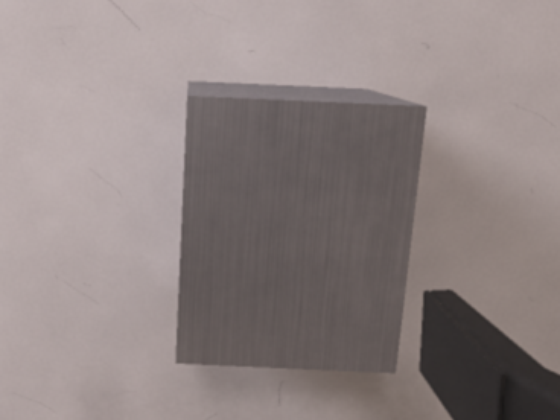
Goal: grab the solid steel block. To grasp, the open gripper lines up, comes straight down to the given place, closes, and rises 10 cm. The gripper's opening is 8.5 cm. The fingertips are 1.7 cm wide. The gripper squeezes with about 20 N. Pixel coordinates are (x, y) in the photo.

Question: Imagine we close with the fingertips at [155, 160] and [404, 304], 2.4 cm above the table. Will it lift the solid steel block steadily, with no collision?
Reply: No
